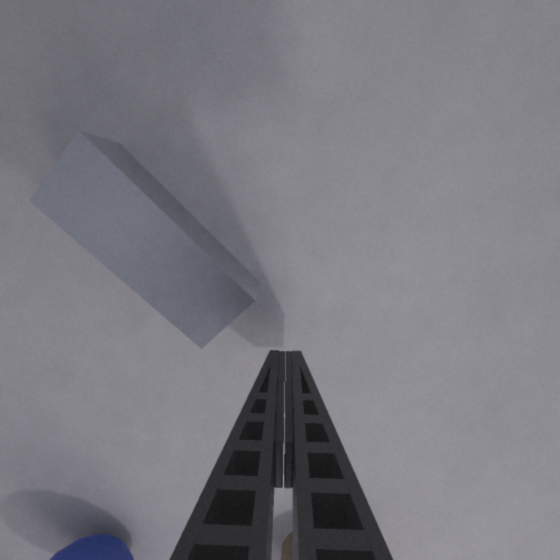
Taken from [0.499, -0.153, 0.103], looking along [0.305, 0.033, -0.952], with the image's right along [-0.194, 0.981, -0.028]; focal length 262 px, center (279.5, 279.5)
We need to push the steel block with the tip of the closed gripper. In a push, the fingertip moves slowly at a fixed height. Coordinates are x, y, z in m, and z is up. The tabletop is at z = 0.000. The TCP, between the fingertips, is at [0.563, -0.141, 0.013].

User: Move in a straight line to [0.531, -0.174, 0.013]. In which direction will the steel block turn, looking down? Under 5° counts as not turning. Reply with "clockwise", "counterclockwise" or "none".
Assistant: counterclockwise

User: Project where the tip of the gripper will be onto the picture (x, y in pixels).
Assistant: [213, 276]

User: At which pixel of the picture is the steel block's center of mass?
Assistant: [161, 247]

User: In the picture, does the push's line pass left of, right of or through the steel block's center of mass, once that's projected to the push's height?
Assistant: Right of it

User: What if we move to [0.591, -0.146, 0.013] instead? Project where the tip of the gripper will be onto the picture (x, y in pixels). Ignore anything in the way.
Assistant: [260, 419]
